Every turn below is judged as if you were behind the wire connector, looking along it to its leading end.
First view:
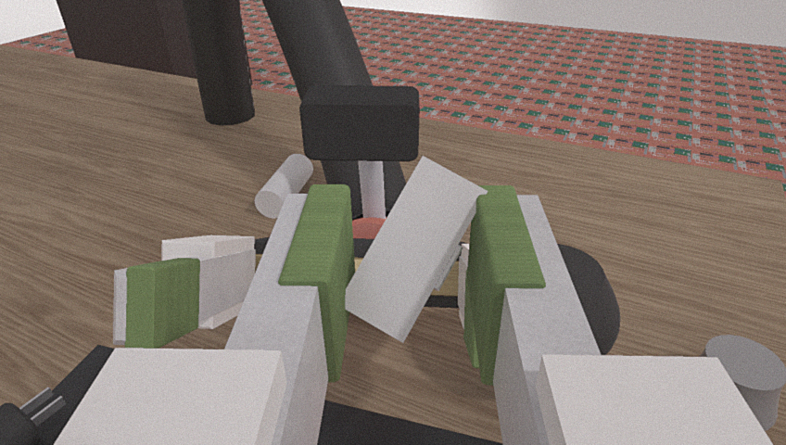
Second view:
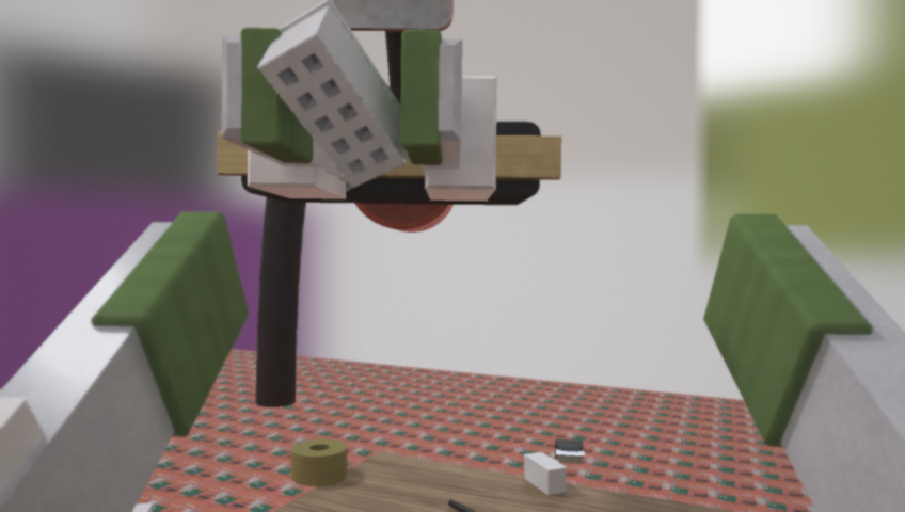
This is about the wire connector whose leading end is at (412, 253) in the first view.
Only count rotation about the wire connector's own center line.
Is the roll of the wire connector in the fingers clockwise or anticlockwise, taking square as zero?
clockwise
